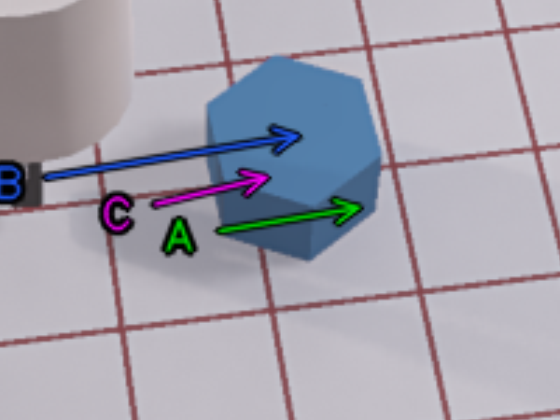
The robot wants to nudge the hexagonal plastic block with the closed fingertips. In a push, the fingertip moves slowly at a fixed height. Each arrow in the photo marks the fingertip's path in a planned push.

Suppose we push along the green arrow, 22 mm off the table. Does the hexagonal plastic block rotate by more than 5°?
Yes
